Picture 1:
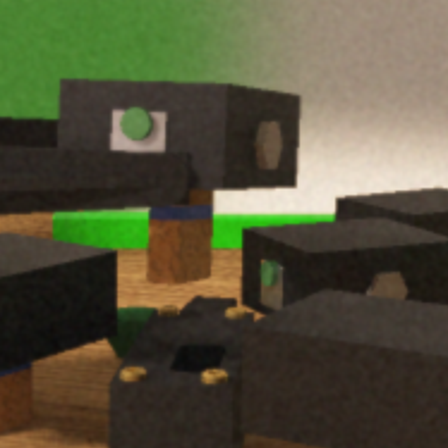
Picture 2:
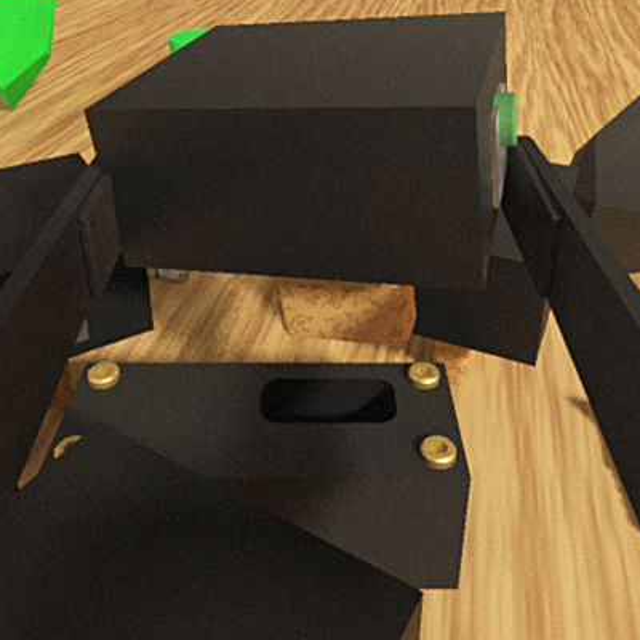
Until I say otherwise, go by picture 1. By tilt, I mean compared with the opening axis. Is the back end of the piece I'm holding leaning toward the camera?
No.
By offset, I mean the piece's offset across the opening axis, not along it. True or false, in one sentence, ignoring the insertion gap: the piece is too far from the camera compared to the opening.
False, it is not too far from the camera.
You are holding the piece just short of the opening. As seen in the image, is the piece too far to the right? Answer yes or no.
No
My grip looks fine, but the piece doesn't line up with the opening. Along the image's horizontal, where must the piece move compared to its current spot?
To the right of it.
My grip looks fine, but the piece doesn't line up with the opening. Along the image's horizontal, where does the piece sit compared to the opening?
To the left of it.
